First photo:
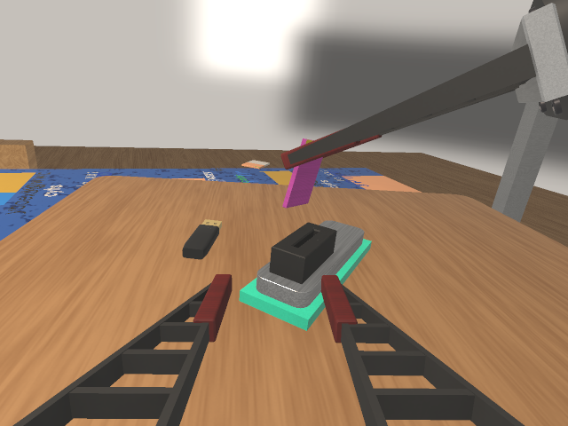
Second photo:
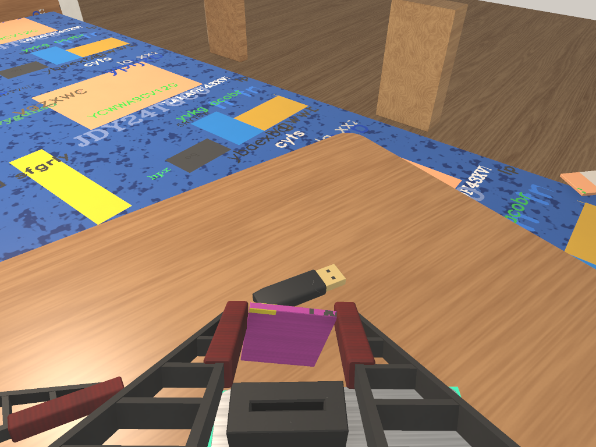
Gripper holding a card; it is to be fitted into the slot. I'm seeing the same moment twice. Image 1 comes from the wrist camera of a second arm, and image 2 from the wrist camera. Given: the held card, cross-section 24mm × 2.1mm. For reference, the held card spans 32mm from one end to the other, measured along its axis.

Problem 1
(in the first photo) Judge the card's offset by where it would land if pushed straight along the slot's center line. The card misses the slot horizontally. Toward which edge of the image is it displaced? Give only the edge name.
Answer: left
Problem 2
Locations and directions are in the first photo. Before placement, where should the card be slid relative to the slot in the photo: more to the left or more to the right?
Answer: It should be slid more to the right.
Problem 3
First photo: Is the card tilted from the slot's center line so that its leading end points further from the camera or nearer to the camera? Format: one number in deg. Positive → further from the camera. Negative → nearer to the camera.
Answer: -5
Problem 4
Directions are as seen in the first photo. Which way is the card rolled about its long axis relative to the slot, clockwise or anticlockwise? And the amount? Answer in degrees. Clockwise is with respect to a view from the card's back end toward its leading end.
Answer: clockwise, 1 degree
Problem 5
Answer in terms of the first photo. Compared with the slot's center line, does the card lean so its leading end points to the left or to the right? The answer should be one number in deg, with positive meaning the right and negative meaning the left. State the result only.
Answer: -10
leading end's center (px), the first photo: (295, 205)
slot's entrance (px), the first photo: (306, 237)
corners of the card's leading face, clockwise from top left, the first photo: (282, 206), (304, 202), (307, 203), (286, 208)
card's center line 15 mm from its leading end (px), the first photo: (304, 175)
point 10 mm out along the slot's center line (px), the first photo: (309, 219)
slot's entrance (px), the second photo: (287, 405)
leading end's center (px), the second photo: (277, 360)
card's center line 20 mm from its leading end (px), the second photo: (287, 330)
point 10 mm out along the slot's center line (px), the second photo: (287, 390)
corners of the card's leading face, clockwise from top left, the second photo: (241, 354), (313, 361), (314, 367), (240, 360)
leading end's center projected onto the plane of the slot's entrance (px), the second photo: (278, 387)
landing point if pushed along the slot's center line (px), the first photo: (292, 236)
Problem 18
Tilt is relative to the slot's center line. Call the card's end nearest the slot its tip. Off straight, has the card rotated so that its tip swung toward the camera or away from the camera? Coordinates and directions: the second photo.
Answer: Away from the camera
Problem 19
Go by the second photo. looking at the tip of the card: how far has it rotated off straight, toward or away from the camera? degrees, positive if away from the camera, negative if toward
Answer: +8°
